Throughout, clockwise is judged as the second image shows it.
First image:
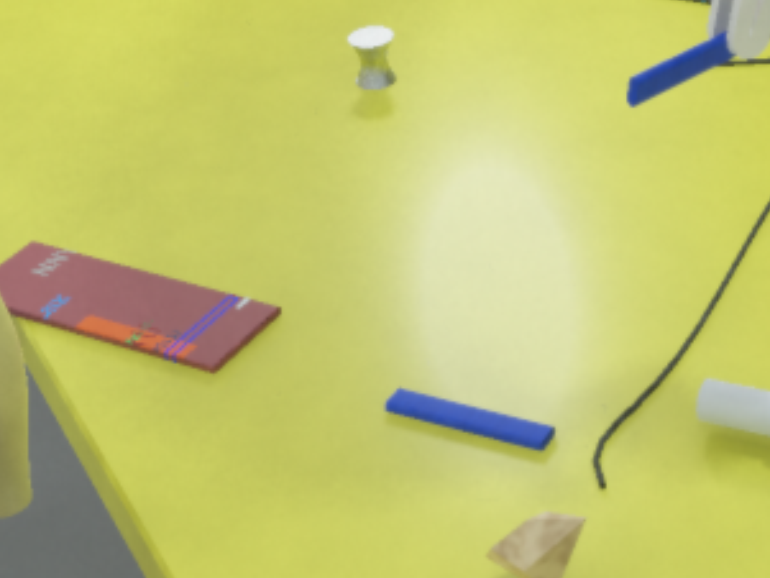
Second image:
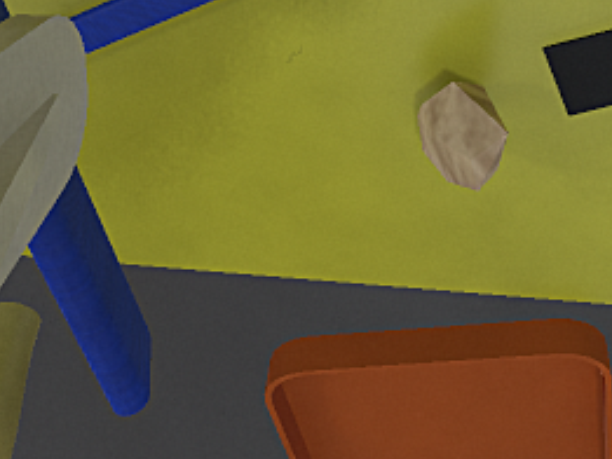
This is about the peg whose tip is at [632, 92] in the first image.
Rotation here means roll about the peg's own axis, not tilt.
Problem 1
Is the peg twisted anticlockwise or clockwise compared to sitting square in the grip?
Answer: anticlockwise
